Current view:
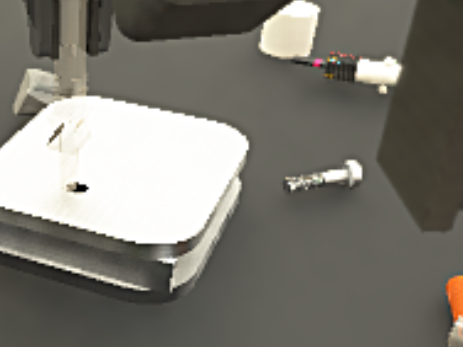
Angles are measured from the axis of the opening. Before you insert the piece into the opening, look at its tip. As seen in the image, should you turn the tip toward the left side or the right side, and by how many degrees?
The left side, 2 degrees

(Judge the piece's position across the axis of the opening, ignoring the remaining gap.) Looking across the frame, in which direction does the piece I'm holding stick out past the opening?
To the left.
